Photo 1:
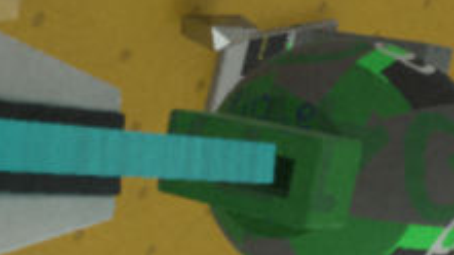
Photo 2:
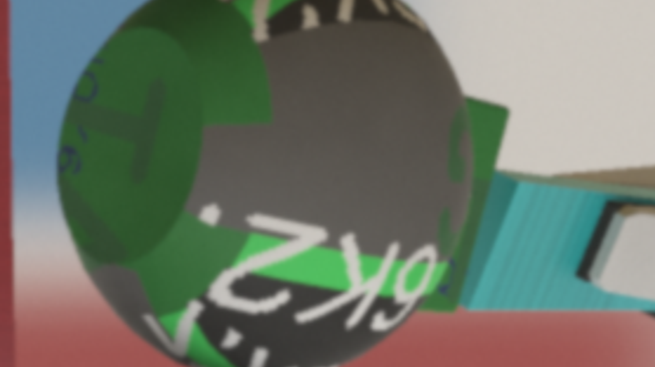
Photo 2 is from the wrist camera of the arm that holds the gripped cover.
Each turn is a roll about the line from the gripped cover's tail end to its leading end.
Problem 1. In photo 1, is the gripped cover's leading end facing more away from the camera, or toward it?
Toward
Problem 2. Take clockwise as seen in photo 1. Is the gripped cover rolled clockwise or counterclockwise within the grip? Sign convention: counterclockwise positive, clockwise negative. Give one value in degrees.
11.4
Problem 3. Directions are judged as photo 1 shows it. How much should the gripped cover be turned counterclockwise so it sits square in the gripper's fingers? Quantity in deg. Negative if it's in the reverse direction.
-11.4
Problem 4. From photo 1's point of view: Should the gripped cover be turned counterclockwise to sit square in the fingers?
No
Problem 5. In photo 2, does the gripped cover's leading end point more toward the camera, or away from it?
Away
